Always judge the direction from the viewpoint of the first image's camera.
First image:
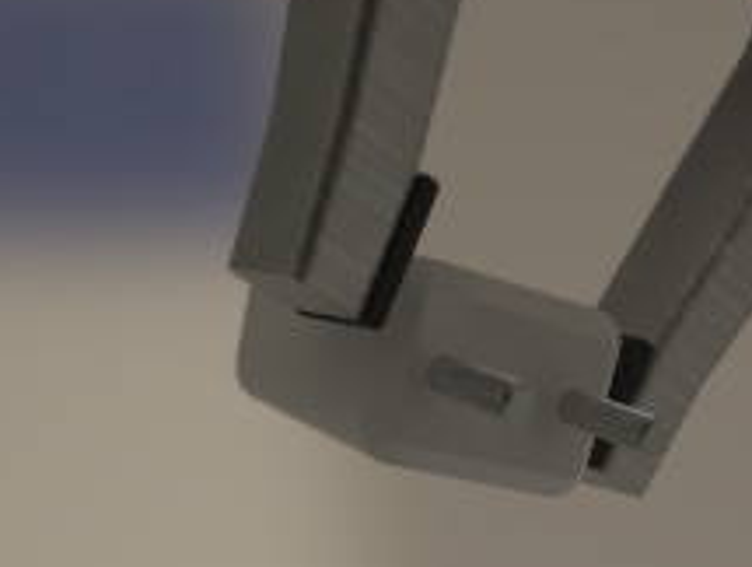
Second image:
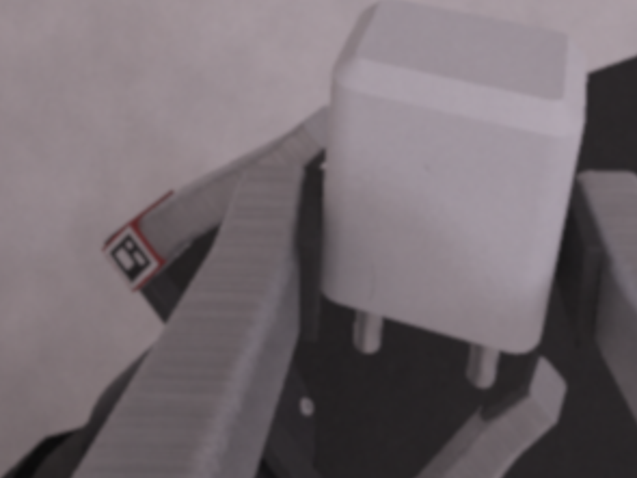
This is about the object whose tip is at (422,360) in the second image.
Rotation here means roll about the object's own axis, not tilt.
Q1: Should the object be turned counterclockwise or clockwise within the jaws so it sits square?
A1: Clockwise
